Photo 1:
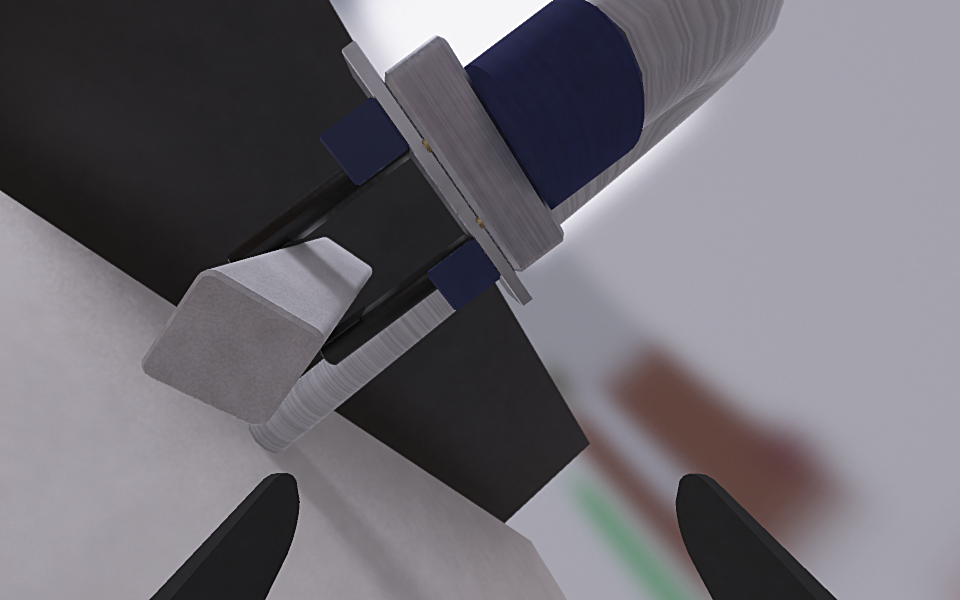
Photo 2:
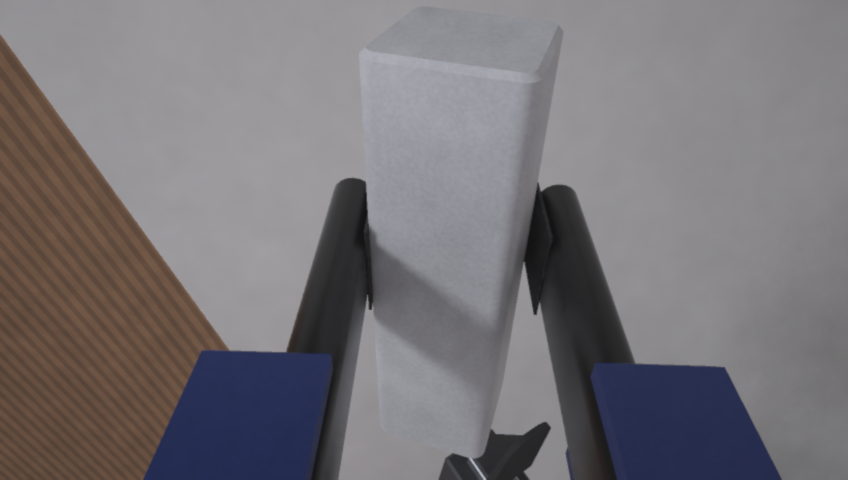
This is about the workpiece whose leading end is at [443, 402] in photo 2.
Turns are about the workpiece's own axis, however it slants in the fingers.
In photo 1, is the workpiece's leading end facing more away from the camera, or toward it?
toward

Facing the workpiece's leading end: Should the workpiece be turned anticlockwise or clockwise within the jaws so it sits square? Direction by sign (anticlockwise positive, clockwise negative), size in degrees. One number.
-16.8
